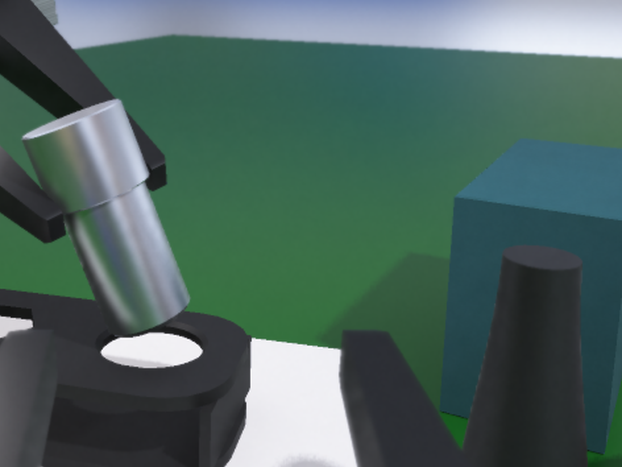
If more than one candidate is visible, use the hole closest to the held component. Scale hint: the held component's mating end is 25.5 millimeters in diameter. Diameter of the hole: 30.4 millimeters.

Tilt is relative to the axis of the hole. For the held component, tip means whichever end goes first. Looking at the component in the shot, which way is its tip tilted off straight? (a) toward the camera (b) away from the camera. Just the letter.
a

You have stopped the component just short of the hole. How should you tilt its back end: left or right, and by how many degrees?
Right, 21°

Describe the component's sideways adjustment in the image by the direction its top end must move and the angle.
Right, 21°

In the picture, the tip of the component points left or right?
right

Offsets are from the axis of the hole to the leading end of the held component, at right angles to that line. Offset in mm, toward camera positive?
2.1 mm

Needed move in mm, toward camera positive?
-2.1 mm

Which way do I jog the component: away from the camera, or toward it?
away
